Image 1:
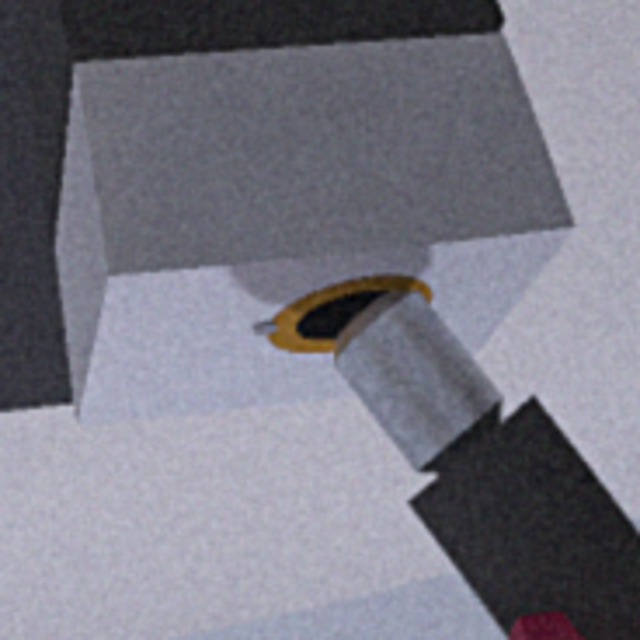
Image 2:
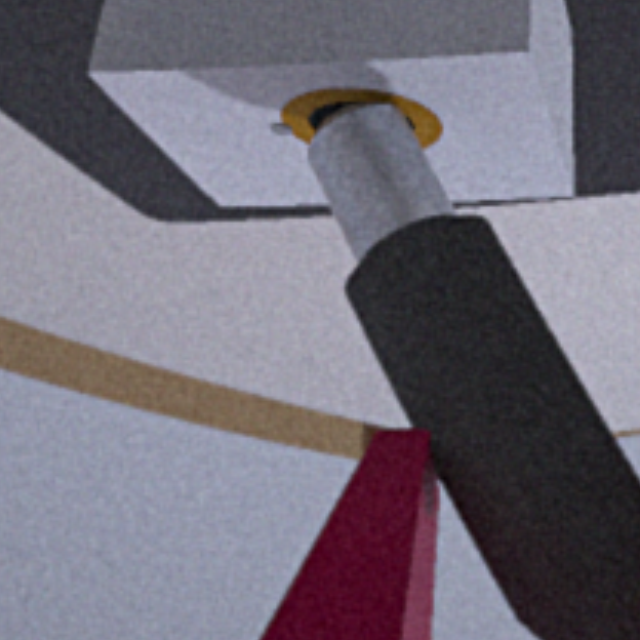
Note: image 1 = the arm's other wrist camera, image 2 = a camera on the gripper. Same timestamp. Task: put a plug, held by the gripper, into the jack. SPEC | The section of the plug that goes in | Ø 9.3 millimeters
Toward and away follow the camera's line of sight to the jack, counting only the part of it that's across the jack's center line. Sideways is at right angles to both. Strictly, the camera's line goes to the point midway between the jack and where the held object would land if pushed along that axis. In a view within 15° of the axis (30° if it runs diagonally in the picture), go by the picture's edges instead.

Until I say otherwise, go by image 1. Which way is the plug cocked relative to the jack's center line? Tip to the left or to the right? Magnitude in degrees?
25 deg left

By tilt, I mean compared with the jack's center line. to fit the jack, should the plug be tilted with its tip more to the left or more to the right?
right

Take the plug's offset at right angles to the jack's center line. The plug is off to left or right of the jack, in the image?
Right

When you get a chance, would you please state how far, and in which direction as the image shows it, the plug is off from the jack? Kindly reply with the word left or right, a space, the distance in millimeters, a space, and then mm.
right 1.3 mm

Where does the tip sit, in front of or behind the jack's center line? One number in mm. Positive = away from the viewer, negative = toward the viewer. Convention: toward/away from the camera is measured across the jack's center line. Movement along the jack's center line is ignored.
-3.1

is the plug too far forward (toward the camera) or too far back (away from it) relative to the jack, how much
too far forward, 3.1 mm

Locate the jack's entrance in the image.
(349, 316)

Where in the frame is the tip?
(366, 316)

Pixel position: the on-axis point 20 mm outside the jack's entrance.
(396, 543)

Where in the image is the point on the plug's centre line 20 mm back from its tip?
(514, 506)

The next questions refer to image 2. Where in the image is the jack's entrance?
(361, 124)

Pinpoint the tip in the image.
(350, 125)

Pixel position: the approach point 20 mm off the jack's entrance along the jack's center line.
(345, 339)

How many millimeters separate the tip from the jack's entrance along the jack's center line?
1.7 mm

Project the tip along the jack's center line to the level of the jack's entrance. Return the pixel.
(351, 108)

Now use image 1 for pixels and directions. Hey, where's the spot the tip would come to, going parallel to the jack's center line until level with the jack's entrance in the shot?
(361, 297)
